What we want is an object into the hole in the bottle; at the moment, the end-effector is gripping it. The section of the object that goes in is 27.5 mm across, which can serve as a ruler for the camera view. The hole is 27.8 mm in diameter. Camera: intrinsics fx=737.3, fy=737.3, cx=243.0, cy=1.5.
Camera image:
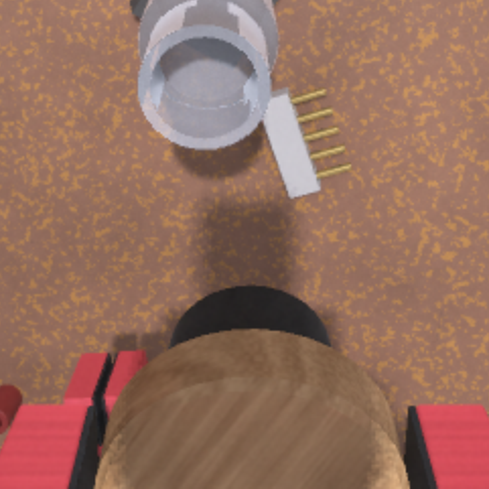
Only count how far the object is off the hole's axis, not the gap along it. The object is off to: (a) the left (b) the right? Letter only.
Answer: b

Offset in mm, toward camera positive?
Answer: -10.7 mm

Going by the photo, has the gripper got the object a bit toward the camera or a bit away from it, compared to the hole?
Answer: A bit away from the camera, 10.7 mm.

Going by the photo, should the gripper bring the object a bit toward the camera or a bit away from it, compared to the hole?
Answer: A bit toward the camera, 10.7 mm.
